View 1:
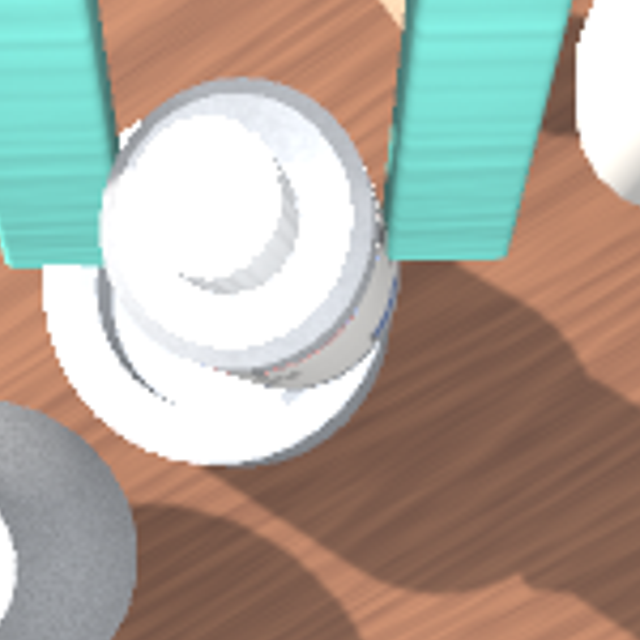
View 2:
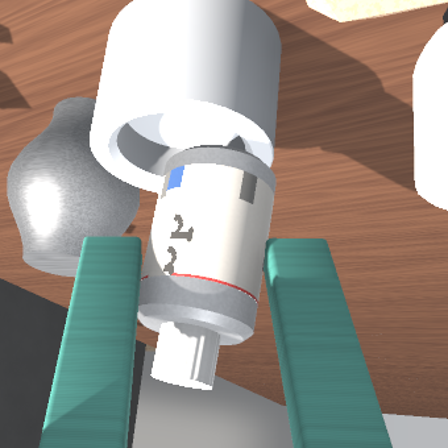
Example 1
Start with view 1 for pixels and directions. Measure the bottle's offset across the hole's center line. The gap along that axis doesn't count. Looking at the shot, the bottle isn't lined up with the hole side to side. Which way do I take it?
Left

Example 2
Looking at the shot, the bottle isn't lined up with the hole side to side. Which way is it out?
Right

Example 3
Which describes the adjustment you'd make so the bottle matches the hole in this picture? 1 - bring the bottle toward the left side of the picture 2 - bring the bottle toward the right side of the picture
1

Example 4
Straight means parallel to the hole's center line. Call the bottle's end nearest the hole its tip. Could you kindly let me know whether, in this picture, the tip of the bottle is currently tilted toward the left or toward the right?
The tip is tilted toward the right.
